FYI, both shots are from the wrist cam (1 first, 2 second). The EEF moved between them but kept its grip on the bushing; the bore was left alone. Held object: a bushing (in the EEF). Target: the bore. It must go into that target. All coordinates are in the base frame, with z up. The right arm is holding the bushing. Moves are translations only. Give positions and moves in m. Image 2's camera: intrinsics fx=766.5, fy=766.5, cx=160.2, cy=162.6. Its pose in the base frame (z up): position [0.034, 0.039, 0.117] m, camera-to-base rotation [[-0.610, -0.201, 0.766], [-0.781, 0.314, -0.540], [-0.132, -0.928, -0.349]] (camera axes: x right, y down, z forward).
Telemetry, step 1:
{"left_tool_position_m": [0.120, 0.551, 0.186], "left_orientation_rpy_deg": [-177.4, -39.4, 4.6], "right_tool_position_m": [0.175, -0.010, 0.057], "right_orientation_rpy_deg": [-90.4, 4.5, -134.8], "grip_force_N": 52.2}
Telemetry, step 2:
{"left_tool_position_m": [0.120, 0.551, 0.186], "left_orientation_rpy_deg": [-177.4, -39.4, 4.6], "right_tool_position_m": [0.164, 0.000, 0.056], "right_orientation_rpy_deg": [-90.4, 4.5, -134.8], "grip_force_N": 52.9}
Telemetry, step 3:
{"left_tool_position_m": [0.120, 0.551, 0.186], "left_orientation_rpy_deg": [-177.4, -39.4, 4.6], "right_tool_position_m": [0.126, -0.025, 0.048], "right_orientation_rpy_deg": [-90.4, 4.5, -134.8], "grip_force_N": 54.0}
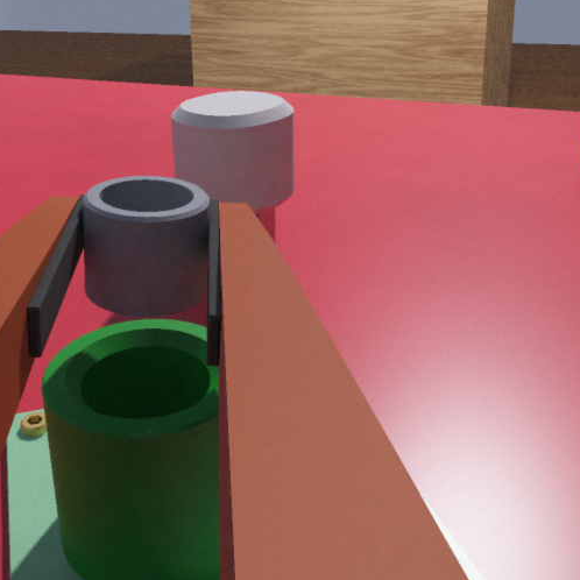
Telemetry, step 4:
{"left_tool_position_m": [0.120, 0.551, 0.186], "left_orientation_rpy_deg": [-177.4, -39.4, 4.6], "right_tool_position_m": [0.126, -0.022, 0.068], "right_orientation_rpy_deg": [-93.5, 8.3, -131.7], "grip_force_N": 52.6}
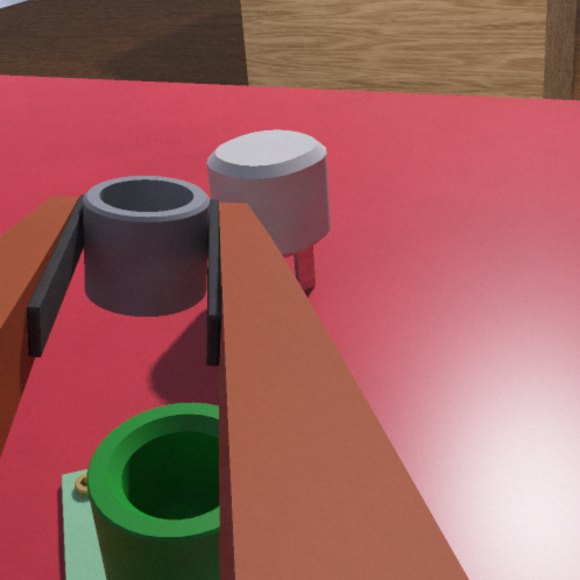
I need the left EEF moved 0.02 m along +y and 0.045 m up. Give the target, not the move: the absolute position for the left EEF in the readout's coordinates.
[0.120, 0.571, 0.231]

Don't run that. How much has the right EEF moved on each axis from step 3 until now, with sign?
[0.000, 0.003, 0.020]

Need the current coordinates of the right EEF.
[0.126, -0.022, 0.068]
